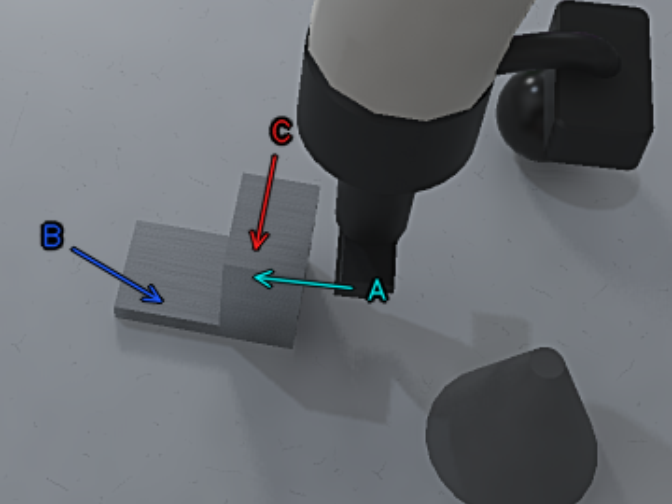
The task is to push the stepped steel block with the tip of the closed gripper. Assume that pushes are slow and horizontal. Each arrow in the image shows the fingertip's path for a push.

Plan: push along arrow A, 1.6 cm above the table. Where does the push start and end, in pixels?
From (352, 288) to (255, 277)

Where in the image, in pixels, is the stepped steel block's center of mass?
(251, 265)

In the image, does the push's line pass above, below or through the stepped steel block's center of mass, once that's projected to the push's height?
Through it

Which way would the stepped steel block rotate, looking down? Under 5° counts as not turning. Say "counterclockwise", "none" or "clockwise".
none
